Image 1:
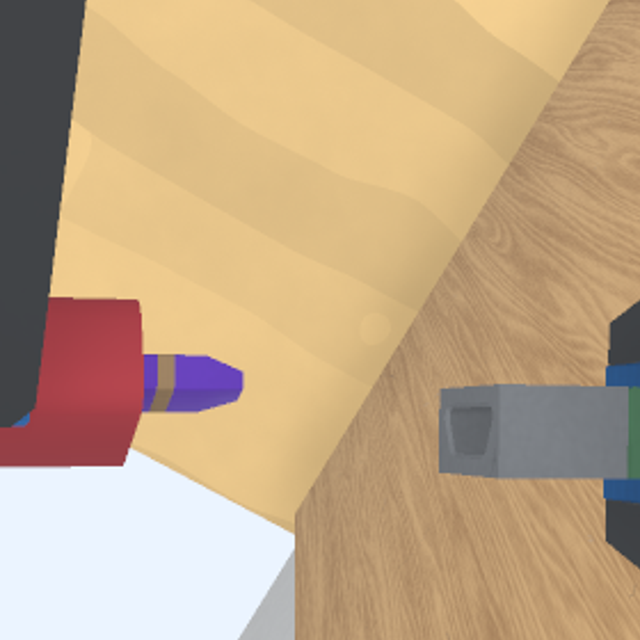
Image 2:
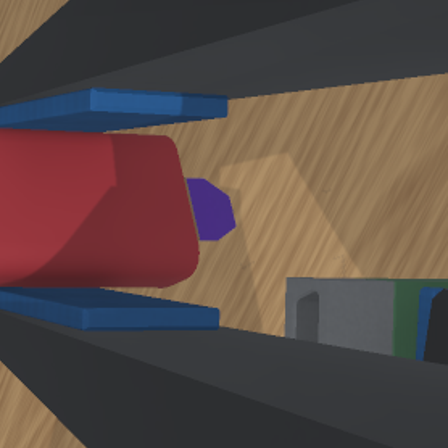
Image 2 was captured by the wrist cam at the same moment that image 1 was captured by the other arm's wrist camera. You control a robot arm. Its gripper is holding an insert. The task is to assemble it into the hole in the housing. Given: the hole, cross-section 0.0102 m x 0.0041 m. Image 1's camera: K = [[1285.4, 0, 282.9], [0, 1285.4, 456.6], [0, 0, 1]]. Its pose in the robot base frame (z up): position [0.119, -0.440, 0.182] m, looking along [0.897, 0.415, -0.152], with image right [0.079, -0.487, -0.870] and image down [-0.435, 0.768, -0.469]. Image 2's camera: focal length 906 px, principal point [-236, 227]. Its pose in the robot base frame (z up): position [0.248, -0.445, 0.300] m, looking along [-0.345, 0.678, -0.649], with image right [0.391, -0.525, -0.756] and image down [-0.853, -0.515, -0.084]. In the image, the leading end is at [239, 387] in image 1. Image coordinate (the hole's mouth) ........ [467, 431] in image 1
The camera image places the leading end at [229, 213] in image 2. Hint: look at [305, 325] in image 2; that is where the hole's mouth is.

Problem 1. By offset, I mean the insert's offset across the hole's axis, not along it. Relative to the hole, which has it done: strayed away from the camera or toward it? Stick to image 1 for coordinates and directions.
away

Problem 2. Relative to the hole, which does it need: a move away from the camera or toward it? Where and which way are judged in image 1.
toward

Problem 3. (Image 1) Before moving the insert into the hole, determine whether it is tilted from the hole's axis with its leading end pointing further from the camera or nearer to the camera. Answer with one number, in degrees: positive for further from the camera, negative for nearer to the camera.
0.2

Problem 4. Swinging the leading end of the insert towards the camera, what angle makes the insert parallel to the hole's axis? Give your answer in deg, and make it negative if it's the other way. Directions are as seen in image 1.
0.2

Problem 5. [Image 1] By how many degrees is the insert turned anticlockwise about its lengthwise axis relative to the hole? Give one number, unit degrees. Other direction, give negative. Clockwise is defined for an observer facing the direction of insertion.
20.1

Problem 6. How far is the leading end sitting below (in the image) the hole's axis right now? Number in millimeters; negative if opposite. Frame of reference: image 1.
-3.6

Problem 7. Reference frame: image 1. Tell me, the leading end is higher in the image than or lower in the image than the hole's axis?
higher

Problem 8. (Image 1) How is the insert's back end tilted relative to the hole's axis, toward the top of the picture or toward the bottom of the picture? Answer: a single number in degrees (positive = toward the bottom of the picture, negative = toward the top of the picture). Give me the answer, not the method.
0.5
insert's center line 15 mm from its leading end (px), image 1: [80, 386]
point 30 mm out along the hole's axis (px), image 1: [118, 427]
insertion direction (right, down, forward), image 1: [0.97, 0.01, 0.24]
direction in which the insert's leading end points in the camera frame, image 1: [0.97, 0.00, 0.24]
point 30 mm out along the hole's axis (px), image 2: [124, 326]
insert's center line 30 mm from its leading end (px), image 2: [31, 207]
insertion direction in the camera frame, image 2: [0.97, 0.02, 0.22]
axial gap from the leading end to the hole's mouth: 16.7 mm
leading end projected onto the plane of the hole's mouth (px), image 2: [329, 215]
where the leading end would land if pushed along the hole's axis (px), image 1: [406, 391]
